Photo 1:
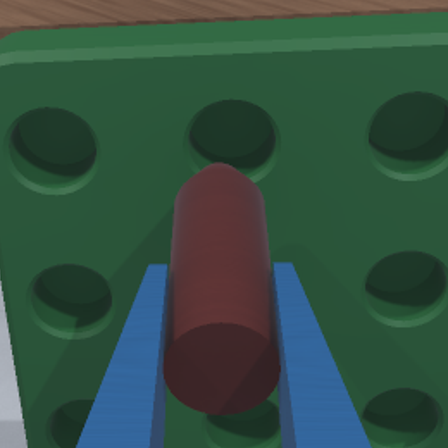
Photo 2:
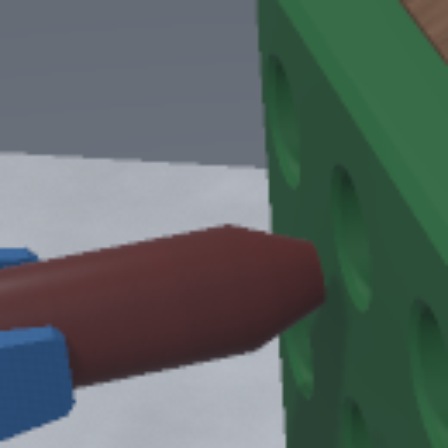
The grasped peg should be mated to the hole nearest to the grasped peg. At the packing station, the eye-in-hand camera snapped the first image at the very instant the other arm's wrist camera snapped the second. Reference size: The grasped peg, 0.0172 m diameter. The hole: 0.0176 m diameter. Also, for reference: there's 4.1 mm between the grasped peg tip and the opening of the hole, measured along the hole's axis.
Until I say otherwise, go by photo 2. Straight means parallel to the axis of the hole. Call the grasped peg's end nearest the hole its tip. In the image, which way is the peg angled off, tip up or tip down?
Tip up
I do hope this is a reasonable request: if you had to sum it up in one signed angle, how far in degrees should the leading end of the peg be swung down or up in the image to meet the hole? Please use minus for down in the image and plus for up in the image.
-2°
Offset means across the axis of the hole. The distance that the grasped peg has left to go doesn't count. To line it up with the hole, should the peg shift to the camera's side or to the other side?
the camera's side
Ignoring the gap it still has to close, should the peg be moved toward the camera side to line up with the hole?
Yes
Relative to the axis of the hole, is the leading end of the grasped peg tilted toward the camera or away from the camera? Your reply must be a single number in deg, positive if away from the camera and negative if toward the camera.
-1
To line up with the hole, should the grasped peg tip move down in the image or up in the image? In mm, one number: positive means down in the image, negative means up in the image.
-4
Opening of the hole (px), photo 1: (232, 144)
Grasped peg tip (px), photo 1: (219, 181)
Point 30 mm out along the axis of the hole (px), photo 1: (235, 220)
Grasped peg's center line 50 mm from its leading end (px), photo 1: (221, 346)
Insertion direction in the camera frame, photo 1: [0.01, -0.41, 0.91]
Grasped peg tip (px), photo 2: (316, 273)
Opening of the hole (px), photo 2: (350, 237)
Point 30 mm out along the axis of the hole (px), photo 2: (123, 276)
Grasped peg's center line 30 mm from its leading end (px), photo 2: (93, 317)
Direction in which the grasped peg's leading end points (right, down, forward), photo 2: [0.96, -0.20, 0.20]
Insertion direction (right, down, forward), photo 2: [0.96, -0.18, 0.22]
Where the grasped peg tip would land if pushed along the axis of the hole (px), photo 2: (346, 268)
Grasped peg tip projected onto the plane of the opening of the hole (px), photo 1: (218, 172)
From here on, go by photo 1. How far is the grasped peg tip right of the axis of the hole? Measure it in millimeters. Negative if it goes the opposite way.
-3
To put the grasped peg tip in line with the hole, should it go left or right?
Right
